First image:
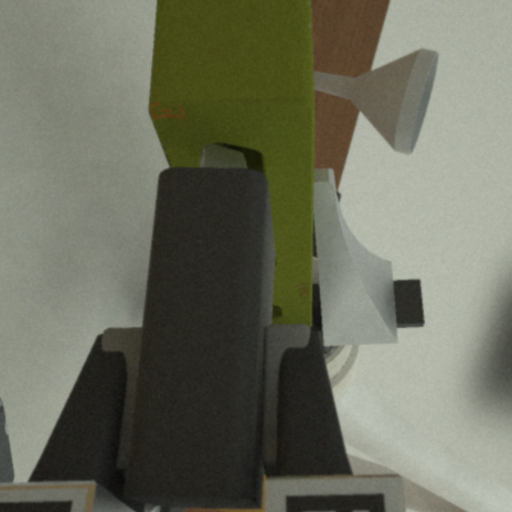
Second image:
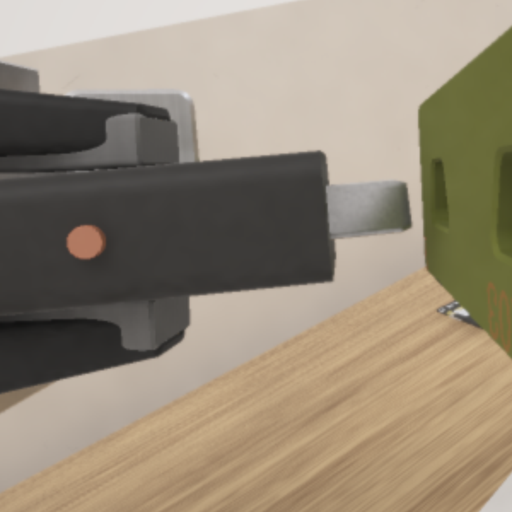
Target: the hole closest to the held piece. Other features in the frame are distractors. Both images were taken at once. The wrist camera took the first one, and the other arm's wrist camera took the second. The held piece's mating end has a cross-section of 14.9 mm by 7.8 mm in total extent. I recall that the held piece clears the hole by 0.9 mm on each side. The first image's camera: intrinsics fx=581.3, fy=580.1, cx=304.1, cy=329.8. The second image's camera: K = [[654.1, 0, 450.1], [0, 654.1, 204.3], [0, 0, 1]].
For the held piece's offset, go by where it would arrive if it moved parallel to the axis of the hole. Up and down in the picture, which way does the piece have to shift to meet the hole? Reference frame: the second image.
Up
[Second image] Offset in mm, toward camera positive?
-7.1 mm
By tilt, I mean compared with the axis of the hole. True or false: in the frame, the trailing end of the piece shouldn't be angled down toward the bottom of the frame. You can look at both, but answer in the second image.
True
